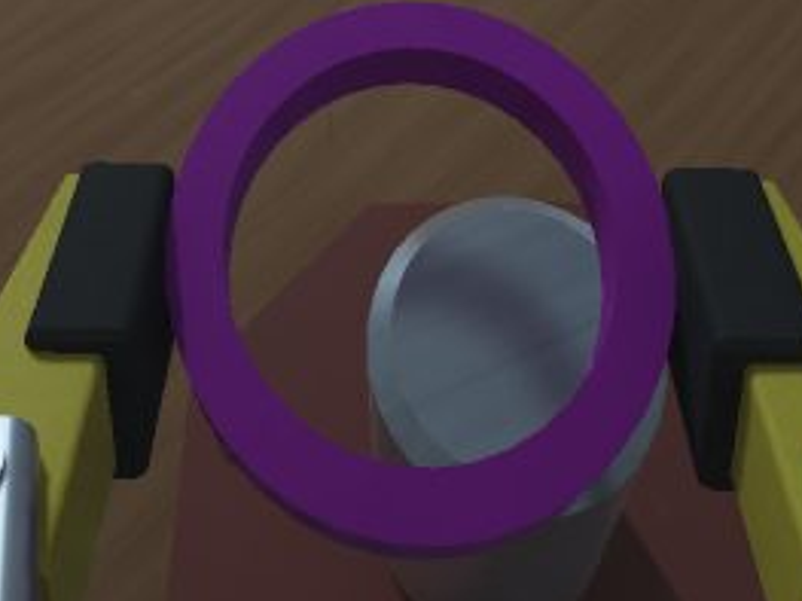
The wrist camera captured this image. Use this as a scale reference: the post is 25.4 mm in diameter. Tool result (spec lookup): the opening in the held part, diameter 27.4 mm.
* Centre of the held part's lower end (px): (415, 263)
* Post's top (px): (516, 334)
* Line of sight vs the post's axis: 20°
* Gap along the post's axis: 17.8 mm
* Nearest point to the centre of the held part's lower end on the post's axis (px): (532, 241)
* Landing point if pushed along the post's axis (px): (413, 353)

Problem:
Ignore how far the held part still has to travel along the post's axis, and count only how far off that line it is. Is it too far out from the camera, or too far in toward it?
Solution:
Too far in toward the camera, 3.0 mm.

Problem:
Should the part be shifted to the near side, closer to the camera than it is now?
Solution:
No

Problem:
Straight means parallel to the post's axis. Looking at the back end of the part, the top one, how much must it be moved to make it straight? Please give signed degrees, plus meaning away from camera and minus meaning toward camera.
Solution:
+5°

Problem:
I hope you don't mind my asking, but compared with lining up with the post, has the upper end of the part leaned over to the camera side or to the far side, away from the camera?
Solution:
Camera side

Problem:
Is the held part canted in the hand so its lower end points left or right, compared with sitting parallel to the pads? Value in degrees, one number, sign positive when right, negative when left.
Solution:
-2

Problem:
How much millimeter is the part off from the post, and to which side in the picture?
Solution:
8.4 mm to the left
